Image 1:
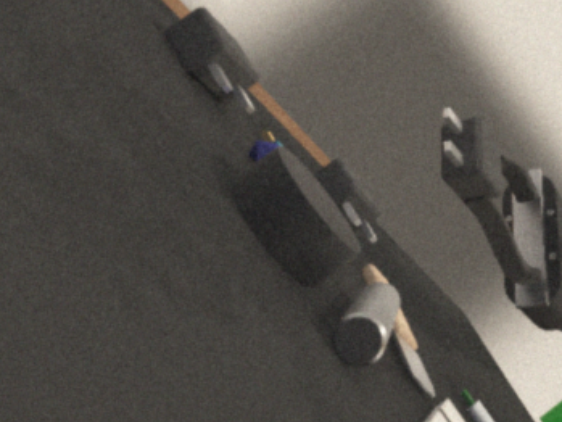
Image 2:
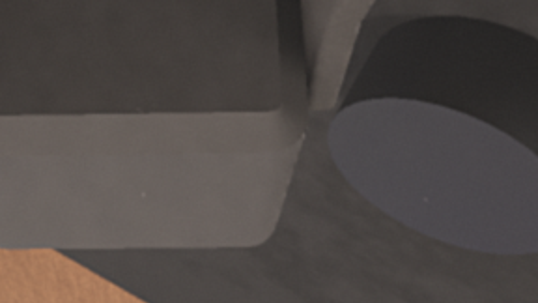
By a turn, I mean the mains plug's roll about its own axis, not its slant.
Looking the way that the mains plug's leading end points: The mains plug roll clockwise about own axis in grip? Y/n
yes
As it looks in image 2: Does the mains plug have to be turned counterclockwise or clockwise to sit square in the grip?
counterclockwise
